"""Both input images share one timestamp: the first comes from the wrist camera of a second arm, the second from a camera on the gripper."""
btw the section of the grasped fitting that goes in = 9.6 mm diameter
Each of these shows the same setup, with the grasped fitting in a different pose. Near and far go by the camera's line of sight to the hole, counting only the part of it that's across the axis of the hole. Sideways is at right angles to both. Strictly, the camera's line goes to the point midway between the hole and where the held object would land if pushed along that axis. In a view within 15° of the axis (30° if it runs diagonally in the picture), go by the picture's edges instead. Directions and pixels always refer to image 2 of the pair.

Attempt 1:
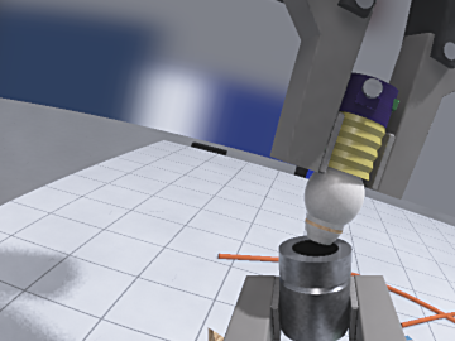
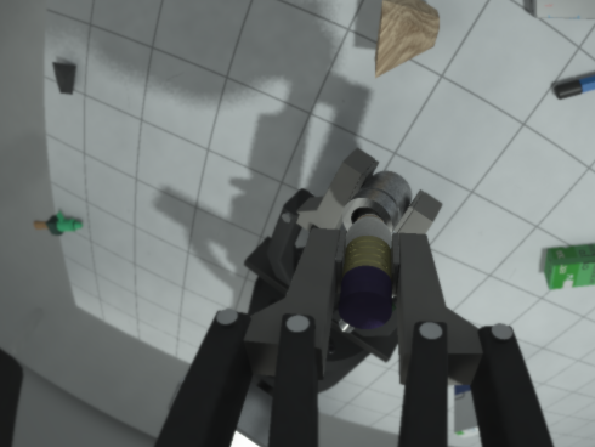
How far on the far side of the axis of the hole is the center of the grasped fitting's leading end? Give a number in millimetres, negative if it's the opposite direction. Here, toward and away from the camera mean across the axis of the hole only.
-1.9

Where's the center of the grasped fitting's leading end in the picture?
(370, 221)

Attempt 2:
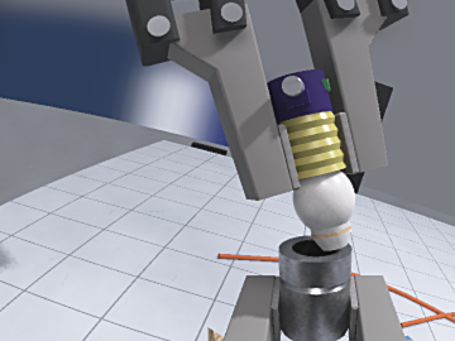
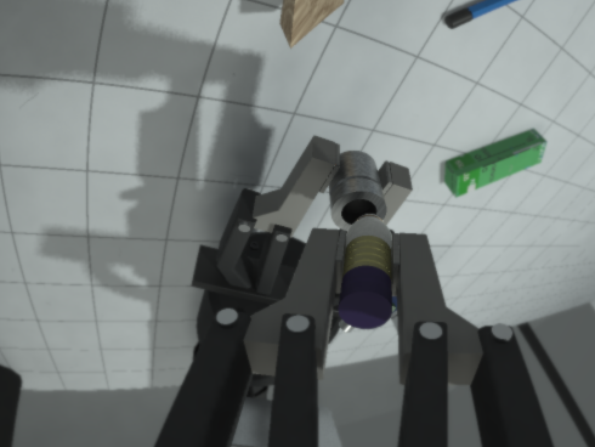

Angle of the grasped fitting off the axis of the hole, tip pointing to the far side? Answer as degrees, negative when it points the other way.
13.4

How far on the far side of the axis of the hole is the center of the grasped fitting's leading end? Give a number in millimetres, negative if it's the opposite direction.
3.9

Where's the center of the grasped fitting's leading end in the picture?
(370, 221)

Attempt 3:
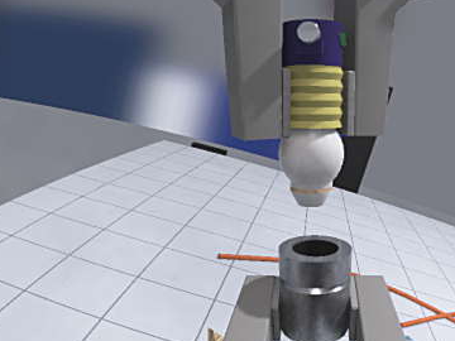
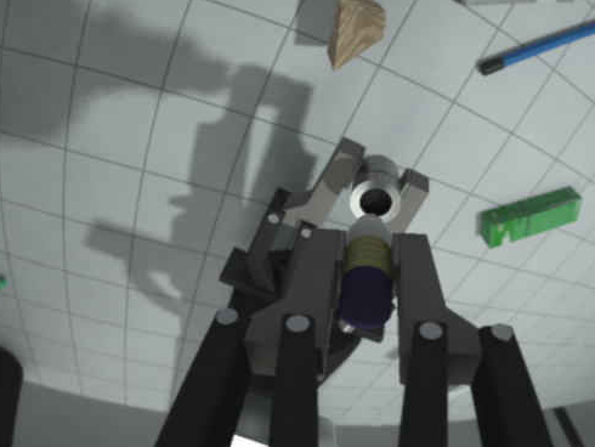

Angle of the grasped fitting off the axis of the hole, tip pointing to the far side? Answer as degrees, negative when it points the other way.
0.0

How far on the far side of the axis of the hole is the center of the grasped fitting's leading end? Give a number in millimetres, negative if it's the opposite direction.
0.7

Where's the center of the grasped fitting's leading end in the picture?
(370, 221)
